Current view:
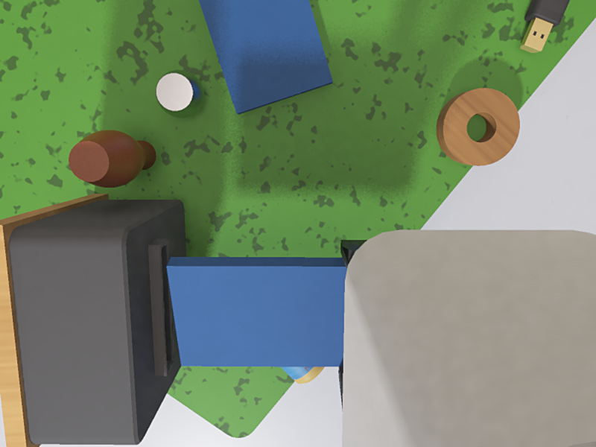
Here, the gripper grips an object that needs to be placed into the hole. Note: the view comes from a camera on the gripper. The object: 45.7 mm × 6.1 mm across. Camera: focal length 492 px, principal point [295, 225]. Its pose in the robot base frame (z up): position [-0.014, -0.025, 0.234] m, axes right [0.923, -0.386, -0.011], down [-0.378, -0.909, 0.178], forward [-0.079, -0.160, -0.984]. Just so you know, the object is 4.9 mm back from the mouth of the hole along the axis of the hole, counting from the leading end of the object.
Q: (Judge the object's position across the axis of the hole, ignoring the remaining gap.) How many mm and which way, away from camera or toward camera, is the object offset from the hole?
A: 6.8 mm toward the camera.
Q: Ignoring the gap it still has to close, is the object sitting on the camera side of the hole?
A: Yes
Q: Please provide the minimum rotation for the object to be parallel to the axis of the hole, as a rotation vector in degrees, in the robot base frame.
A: [0, 0, 0]
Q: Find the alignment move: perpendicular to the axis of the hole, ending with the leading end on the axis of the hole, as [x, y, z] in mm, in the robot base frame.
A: [0.0, 0.0, -7.2]
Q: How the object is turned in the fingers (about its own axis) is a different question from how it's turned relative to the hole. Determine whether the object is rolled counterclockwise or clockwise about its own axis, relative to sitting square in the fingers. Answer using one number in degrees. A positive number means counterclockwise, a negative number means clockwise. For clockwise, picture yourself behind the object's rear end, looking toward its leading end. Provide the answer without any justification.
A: 18
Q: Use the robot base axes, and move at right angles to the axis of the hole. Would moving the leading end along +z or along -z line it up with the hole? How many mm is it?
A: 7.2 mm -z
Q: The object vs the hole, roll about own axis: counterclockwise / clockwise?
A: Counterclockwise
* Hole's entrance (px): [167, 307]
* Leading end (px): [175, 313]
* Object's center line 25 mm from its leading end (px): [243, 314]
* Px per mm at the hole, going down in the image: 2.6
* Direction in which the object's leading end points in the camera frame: [-1.00, 0.00, 0.01]
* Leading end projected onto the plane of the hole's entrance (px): [162, 313]
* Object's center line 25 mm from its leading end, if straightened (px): [243, 314]
